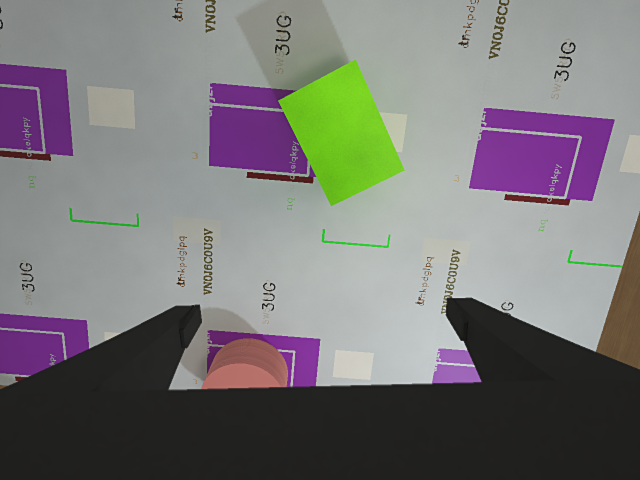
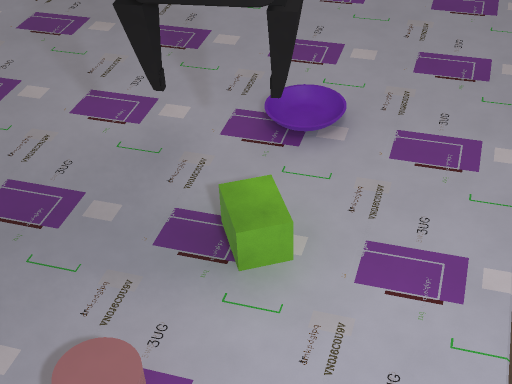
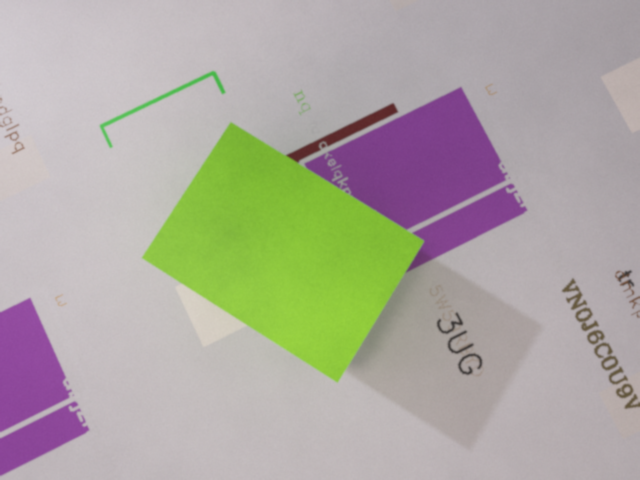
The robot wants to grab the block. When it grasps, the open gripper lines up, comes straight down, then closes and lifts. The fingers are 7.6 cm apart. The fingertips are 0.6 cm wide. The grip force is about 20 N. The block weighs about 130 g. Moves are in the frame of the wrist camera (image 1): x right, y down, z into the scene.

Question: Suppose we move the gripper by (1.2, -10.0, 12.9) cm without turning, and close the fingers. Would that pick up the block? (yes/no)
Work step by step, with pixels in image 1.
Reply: Open fingertips: (279, 114) and (403, 109)
Their height above the table: 2.4 cm
Way in: clear.
The fingers overlap it by 1.9 cm from their tips.
Width at the pads: 5.4 cm
Once gripped, the pads press on it about 20° from head-on.
Weight: about 130 g
Center of mass: (341, 134), 1.5 cm horizontally from the middle of where it's gripped
The pads can hold that.
Answer: yes

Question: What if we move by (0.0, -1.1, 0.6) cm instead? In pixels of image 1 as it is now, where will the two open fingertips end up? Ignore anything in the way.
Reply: (206, 275) and (440, 269)

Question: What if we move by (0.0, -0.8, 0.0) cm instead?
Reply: (201, 288) and (445, 281)

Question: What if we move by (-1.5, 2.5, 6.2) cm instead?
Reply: (206, 345) and (372, 341)

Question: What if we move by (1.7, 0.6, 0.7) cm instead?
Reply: (259, 326) and (491, 320)

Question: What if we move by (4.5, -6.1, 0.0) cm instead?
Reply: (346, 118) and (592, 110)

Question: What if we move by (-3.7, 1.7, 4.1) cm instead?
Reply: (138, 337) and (324, 332)
